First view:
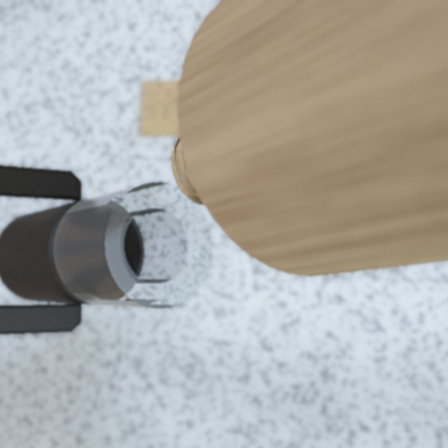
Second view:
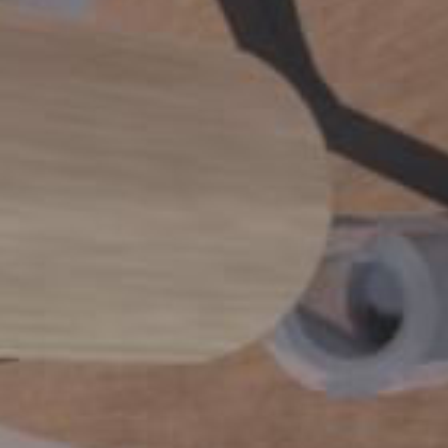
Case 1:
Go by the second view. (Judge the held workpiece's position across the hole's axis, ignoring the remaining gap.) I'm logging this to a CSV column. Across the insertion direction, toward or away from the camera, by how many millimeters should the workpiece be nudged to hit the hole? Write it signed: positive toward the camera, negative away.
-1

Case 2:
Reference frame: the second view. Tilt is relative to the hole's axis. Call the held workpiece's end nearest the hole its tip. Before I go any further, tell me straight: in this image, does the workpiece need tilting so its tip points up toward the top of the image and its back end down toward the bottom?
Yes

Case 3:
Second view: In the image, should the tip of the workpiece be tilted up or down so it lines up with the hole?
up

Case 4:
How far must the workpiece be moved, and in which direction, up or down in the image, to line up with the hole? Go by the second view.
9 mm down
